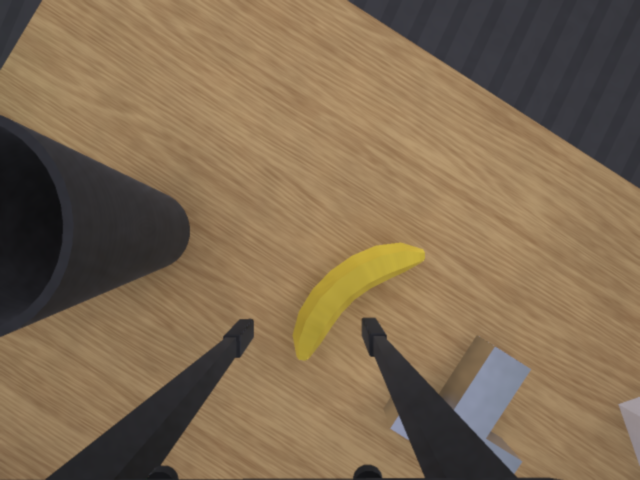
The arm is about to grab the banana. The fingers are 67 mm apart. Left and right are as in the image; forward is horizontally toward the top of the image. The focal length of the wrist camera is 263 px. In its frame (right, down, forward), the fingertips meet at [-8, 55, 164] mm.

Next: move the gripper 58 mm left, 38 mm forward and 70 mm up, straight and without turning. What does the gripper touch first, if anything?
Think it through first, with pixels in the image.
Path of the gripper's tip: [307, 327] to [135, 289]
Height above the table: 29 mm to 99 mm
After 75 mm, a finger hits the cup at [42, 305].
Answer: The cup

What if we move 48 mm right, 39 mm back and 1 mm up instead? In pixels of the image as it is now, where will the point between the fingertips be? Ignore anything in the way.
[383, 390]
